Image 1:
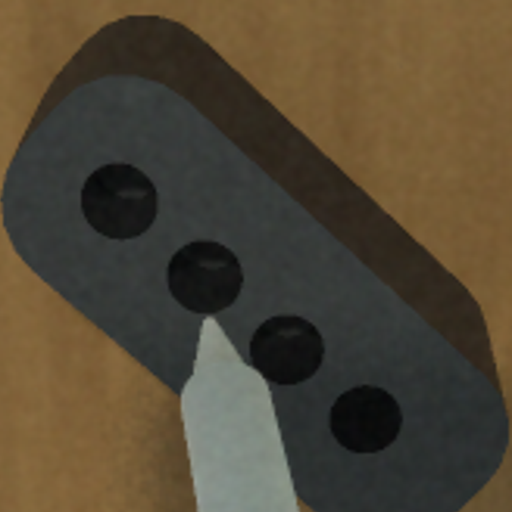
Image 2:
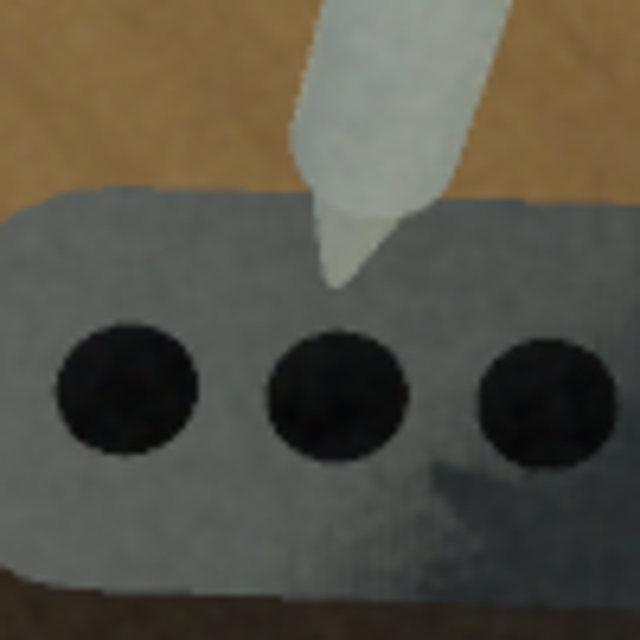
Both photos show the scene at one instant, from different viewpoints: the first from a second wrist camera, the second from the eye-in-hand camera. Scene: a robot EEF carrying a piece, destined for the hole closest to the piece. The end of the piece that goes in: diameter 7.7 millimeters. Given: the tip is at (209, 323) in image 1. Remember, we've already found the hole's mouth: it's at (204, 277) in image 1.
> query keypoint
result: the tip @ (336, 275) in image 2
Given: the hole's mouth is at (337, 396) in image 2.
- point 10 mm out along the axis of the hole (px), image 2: (328, 337)
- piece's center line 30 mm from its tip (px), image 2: (400, 57)
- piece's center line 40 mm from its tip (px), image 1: (246, 500)
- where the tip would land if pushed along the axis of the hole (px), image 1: (215, 275)
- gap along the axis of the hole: 17.5 mm
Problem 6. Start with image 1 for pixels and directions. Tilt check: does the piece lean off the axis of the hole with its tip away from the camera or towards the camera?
towards
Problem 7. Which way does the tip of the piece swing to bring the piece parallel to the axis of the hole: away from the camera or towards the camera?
away
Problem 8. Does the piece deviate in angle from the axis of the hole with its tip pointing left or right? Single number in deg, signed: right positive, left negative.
-8
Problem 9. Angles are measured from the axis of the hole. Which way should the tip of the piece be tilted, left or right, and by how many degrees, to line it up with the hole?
Right, 8 degrees
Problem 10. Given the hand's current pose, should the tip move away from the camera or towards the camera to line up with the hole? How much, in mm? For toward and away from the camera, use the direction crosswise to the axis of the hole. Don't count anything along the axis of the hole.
away, 0.4 mm
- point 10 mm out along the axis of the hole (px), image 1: (201, 304)
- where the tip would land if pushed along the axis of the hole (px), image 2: (350, 382)
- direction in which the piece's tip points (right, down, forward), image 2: [-0.17, 0.39, 0.91]
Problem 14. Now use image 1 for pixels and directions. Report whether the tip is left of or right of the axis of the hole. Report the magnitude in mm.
right, 1.3 mm
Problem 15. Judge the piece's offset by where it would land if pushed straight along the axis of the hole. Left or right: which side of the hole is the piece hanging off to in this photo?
right
